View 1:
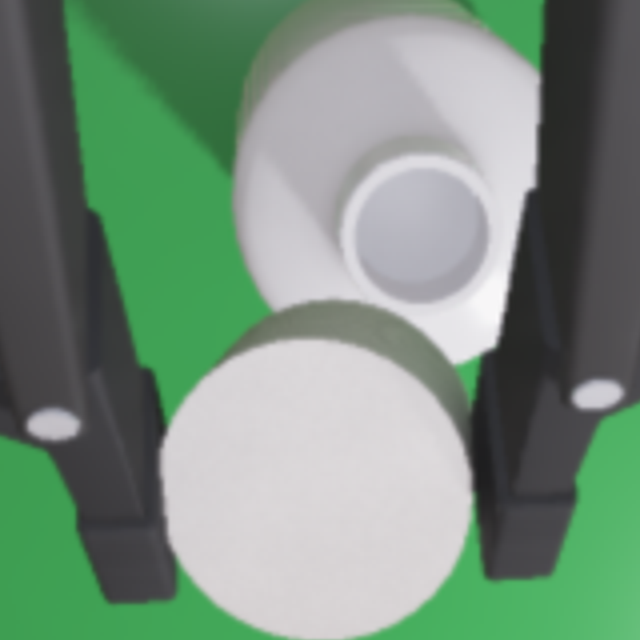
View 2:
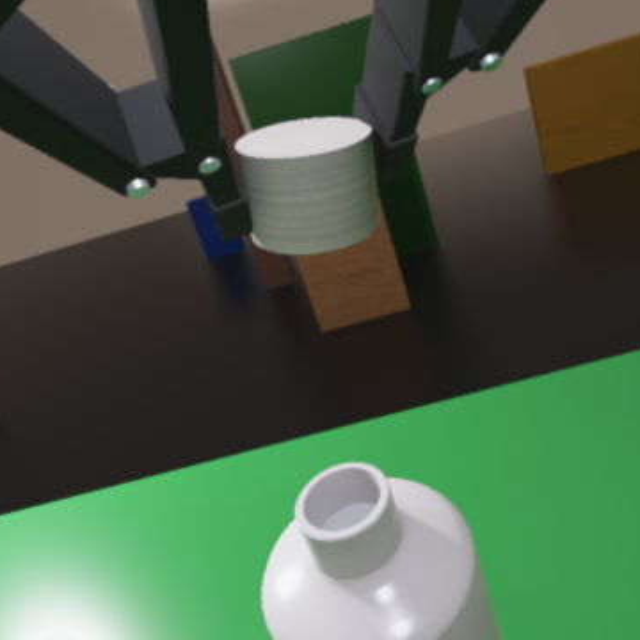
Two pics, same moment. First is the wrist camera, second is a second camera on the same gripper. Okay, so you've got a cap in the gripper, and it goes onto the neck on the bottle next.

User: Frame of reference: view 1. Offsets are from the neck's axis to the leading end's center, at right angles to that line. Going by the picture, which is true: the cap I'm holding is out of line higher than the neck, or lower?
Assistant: lower
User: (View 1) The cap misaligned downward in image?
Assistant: Yes
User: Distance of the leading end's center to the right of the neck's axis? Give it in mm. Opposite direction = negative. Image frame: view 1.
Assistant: -20.3
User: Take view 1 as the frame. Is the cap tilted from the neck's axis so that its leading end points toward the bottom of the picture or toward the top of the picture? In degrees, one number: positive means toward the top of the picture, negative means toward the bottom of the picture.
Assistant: -6
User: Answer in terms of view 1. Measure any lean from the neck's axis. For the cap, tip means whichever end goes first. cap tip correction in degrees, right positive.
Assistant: -9
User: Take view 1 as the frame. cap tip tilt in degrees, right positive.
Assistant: 9
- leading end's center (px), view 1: (337, 435)
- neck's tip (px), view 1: (422, 237)
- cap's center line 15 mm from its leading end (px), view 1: (325, 467)
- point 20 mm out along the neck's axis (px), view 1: (433, 265)
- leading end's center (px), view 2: (315, 225)
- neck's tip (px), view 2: (341, 497)
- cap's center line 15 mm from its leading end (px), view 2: (308, 177)
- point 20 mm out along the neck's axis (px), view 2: (323, 448)
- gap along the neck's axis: 87.2 mm
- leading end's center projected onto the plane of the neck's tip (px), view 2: (394, 462)
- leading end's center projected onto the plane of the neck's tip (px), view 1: (315, 265)
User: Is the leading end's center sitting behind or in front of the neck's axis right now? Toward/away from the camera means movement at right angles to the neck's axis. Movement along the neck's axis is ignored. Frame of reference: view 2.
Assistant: behind
